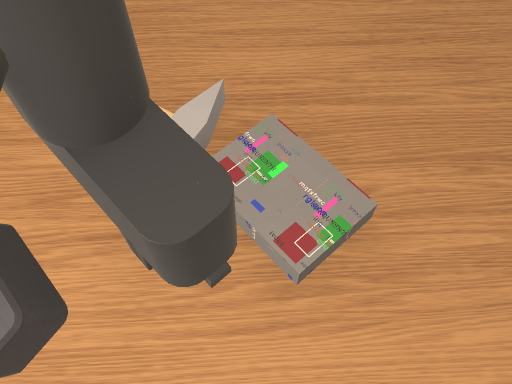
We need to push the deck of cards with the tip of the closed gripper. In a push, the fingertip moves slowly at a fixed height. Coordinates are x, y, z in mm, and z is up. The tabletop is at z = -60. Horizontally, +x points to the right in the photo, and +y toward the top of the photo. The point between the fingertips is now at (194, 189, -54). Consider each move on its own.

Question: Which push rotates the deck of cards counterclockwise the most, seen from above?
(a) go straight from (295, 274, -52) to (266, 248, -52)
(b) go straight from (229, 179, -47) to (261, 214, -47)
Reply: (a)

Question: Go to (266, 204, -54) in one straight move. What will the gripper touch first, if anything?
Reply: The deck of cards

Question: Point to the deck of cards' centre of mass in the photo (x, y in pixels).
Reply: (283, 193)

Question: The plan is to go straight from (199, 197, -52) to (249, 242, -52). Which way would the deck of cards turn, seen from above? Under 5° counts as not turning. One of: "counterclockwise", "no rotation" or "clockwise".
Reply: clockwise

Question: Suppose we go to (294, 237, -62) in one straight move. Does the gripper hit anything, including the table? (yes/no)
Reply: yes

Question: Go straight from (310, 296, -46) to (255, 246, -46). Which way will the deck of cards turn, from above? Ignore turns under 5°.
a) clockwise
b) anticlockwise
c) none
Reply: b

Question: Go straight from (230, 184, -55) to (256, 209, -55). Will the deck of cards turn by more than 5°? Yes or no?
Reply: No

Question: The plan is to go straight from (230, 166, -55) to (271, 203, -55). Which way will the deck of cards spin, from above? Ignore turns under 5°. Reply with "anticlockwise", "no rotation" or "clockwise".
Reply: anticlockwise
